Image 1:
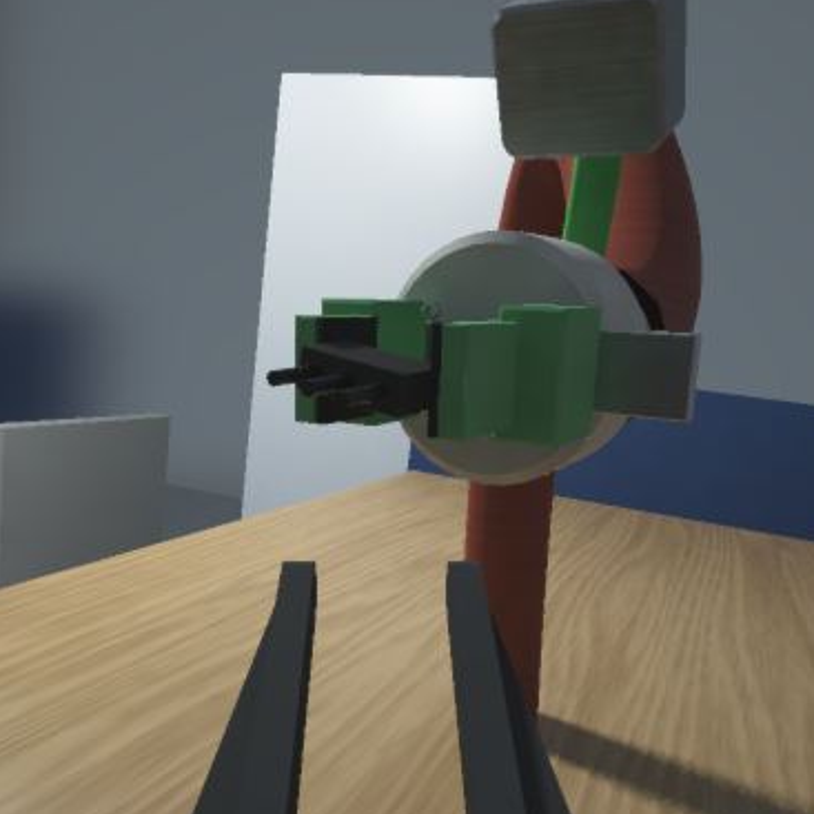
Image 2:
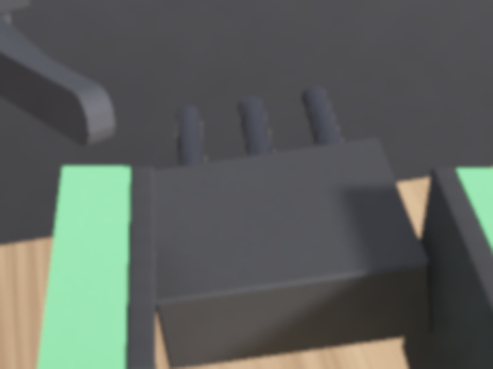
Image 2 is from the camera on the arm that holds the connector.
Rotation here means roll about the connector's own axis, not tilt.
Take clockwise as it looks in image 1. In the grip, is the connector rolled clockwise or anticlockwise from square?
Clockwise
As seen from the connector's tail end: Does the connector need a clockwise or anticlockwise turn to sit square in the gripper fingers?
Clockwise
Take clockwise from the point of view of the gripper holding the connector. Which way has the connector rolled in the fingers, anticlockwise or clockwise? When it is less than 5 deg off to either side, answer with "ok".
Anticlockwise
